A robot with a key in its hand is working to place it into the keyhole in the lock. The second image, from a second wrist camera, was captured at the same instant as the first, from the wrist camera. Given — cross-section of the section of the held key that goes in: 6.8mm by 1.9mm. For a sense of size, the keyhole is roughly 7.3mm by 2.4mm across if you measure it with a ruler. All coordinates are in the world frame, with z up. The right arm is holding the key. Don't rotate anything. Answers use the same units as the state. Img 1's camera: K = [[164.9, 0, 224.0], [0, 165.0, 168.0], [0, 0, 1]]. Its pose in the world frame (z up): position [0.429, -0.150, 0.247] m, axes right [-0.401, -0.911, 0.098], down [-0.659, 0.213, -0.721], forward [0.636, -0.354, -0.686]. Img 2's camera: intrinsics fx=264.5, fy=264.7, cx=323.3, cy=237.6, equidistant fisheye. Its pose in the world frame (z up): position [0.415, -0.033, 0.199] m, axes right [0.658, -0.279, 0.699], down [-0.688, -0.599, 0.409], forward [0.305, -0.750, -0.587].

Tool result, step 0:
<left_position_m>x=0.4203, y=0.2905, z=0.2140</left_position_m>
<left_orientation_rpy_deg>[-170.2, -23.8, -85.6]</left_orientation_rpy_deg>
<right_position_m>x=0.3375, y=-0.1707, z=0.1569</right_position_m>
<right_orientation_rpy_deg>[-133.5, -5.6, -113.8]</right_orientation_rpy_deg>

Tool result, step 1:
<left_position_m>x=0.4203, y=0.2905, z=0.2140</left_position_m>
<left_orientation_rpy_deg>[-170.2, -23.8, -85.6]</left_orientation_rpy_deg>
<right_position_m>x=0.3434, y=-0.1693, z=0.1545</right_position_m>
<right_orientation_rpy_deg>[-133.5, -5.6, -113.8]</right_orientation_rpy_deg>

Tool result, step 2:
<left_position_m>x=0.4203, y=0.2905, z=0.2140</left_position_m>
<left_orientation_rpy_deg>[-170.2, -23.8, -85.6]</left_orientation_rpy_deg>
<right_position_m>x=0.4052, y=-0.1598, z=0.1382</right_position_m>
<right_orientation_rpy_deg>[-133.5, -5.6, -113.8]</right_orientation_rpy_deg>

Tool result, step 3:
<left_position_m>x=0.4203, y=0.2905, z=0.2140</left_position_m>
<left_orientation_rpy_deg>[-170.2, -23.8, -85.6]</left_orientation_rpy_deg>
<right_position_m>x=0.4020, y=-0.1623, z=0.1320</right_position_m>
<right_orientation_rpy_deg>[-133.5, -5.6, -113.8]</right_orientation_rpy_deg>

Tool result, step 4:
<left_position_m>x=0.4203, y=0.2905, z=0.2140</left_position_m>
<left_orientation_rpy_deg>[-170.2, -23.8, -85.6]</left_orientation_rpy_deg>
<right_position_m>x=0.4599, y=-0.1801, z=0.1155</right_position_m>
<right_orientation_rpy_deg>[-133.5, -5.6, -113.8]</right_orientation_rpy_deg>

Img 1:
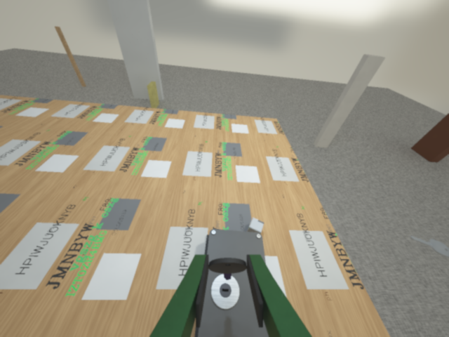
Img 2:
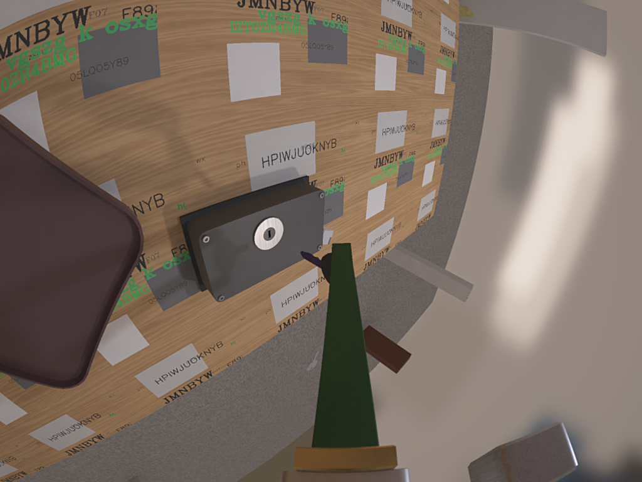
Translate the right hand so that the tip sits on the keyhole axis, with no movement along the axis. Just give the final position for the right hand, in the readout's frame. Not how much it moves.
x=0.4578, y=-0.1822, z=0.1155
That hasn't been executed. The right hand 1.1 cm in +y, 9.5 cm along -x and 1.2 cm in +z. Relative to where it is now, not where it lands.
x=-0.0950, y=0.0110, z=0.0120
